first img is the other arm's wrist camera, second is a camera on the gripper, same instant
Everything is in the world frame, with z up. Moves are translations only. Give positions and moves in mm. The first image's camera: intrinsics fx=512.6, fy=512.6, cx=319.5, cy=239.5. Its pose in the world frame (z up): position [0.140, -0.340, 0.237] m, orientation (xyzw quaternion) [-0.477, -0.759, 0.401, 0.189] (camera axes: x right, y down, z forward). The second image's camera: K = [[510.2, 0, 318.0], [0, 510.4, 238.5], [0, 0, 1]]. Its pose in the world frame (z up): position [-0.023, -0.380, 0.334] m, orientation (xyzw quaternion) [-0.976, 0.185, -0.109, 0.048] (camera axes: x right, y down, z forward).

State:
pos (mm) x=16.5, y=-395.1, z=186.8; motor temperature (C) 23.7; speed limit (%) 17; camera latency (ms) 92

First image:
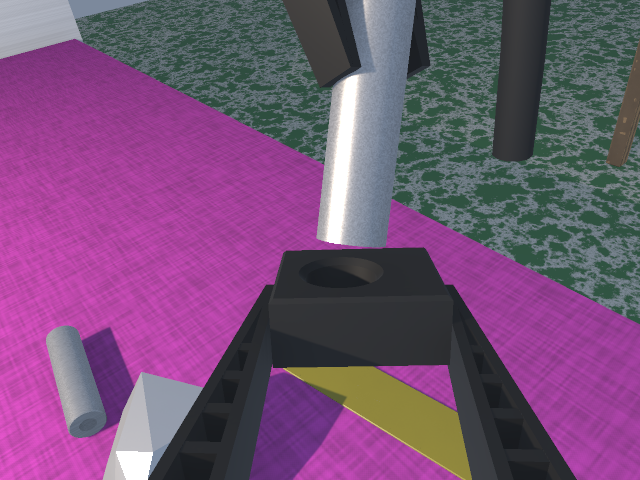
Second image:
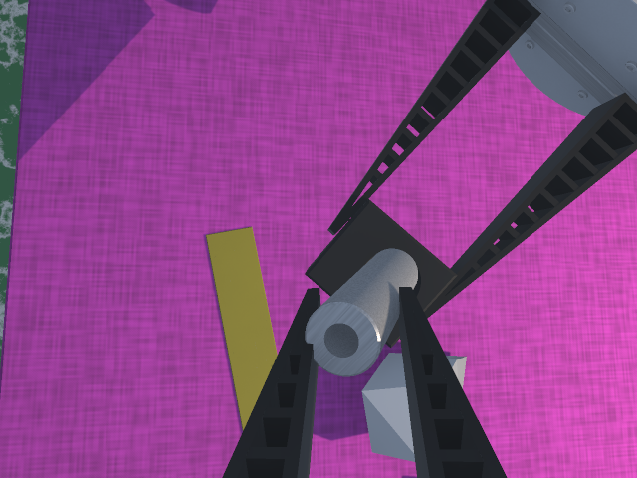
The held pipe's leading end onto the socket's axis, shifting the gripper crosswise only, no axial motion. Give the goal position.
x=14.8, y=-399.4, z=185.7

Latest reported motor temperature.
23.7 C
